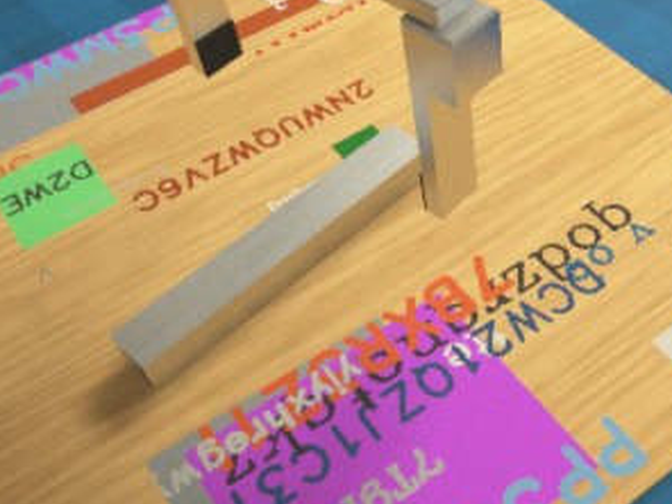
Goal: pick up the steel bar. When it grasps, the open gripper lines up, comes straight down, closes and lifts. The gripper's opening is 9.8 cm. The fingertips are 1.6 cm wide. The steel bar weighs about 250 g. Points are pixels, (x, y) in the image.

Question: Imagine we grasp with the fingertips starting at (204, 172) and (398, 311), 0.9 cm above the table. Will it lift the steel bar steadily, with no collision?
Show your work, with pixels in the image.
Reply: Way in: clear.
The fingers overlap it by 0.6 cm from their tips.
Width at the pads: 1.8 cm
Once gripped, the pads press on it head-on.
Weight: about 250 g
Center of mass: (284, 247), 0.5 cm horizontally from the middle of where it's gripped
The pads can hold that.
Answer: Yes
